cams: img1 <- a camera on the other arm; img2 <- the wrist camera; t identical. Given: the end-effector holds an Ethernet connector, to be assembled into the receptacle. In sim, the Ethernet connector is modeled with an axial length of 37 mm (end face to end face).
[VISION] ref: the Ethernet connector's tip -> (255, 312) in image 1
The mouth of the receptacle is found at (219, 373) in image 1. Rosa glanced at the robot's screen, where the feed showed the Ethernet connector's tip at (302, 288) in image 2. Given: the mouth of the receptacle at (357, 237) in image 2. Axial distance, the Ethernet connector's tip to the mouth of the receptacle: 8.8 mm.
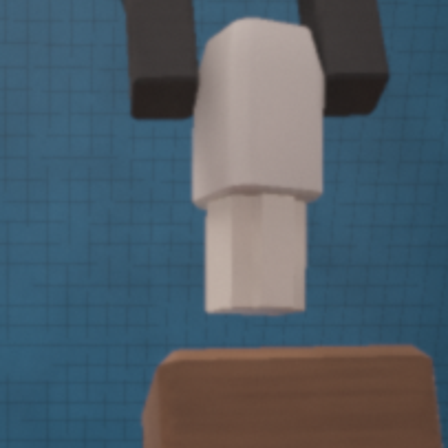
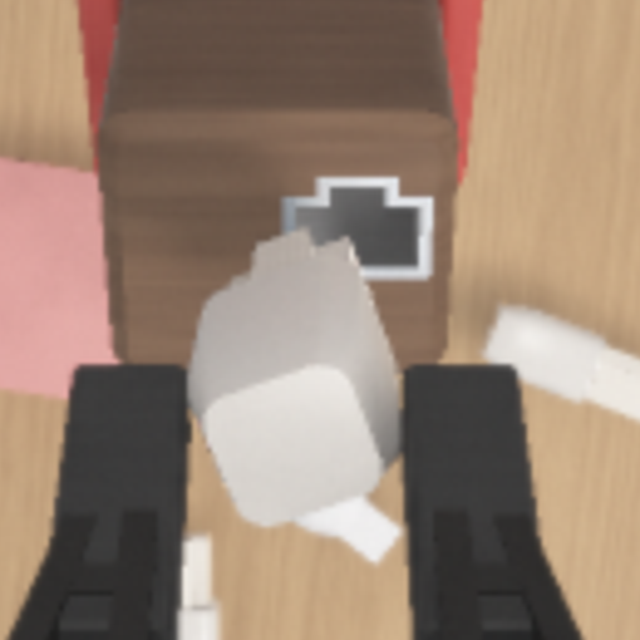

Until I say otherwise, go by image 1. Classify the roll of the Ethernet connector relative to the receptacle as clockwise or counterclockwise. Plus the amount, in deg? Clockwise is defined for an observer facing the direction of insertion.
counterclockwise, 21.1 degrees
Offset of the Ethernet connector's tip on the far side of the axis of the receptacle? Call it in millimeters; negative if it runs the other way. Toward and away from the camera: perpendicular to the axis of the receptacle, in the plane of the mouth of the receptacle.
1.1
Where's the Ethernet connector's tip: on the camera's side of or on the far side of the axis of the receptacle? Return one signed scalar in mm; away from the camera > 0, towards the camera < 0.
1.1
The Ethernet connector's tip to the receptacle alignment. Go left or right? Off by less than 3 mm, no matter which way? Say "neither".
left
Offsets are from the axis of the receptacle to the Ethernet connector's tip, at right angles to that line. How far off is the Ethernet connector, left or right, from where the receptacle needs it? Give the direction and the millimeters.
5.3 mm right
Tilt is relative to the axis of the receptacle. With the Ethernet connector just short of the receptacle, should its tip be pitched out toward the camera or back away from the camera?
Out toward the camera
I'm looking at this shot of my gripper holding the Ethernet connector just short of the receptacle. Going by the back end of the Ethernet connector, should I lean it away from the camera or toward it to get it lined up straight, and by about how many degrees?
Away from the camera, 14.6°
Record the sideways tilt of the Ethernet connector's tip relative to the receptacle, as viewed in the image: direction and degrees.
Left, 4.1°
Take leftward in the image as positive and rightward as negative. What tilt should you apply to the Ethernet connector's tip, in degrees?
-4.1°
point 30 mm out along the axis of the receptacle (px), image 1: (207, 173)
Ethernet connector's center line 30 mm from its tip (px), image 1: (256, 92)
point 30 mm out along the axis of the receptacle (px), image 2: (367, 427)
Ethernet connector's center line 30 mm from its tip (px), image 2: (295, 409)
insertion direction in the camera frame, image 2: [0.00, -0.60, 0.80]
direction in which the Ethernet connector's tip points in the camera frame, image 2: [0.02, -0.37, 0.93]
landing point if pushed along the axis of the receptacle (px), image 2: (301, 238)
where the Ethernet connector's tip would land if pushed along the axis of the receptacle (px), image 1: (259, 373)
